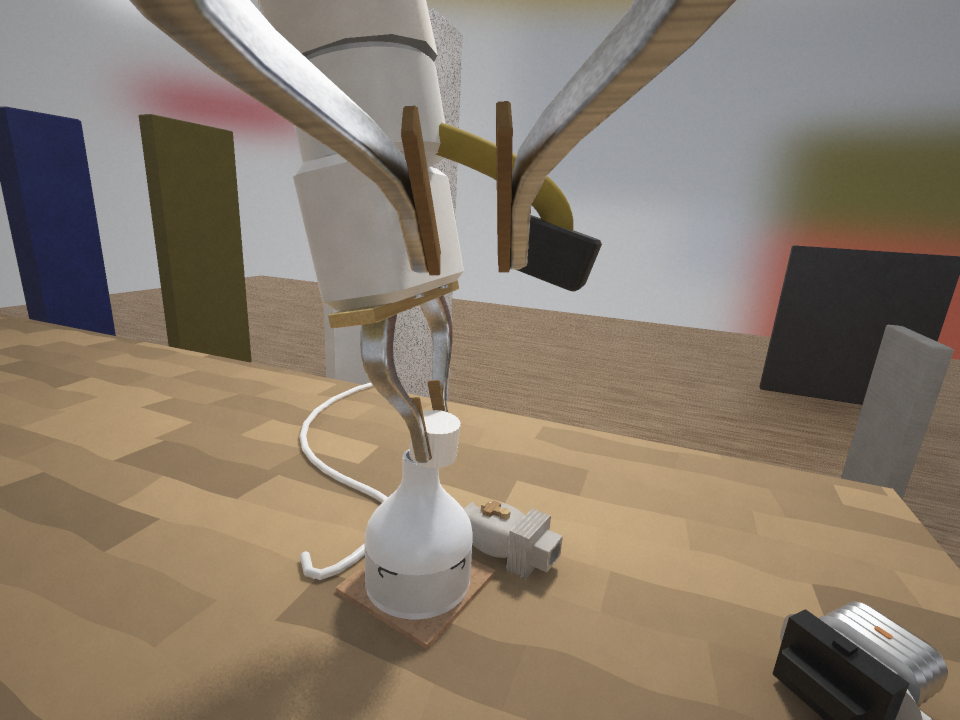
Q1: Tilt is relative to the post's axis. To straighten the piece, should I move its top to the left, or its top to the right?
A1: Top to the left

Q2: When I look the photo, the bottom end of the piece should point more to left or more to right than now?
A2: right

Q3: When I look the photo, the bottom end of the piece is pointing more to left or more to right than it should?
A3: left

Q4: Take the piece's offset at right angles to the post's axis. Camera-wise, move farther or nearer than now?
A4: Farther

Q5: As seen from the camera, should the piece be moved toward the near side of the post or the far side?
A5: far

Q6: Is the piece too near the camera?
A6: Yes

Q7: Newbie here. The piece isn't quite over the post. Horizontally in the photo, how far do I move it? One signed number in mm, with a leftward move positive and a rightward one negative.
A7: +6.4 mm

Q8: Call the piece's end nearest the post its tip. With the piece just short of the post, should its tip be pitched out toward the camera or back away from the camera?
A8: Out toward the camera

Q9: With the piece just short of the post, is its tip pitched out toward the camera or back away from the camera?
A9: Back away from the camera

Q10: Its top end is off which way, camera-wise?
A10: Toward the camera.
